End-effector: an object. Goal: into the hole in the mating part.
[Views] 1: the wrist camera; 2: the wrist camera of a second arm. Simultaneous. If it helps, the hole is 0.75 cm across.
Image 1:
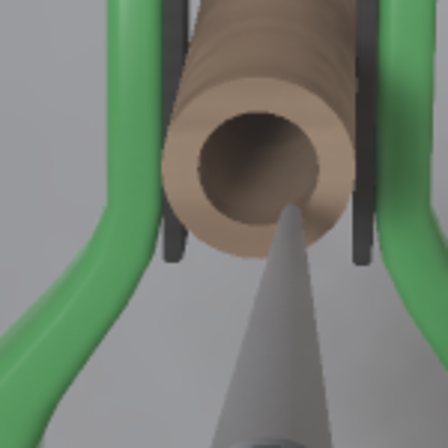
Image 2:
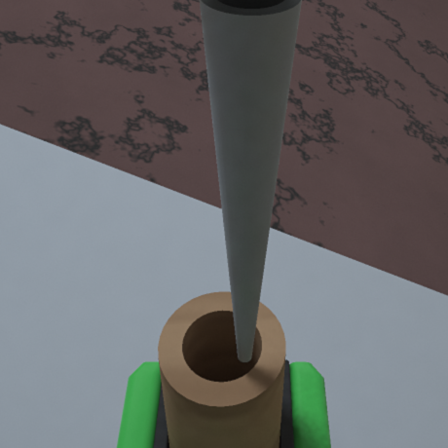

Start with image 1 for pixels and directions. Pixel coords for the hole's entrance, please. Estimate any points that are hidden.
(258, 169)
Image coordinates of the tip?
(291, 214)
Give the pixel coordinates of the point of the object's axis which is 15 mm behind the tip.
(283, 316)
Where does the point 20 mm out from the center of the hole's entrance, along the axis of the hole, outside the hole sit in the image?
(238, 326)
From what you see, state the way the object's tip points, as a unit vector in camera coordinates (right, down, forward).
[-0.01, -0.14, 0.99]
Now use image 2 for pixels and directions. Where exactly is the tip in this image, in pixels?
(244, 356)
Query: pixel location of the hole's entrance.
(222, 344)
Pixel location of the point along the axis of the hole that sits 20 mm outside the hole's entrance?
(218, 187)
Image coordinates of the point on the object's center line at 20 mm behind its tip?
(247, 181)
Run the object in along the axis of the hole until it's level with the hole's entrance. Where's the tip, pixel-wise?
(244, 366)
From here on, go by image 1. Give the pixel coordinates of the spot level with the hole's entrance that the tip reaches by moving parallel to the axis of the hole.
(292, 203)
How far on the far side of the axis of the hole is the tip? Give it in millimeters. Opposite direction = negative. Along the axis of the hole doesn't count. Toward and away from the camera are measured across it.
2.0
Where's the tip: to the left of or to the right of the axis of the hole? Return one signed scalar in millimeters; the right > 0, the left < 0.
2.3
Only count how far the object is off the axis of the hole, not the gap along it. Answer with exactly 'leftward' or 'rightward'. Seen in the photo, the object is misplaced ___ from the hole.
rightward
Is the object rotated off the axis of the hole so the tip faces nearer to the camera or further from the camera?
further
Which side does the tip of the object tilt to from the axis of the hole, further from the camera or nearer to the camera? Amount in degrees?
further, 4°
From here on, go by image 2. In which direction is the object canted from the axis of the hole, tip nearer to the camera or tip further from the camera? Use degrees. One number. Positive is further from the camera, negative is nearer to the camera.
-4
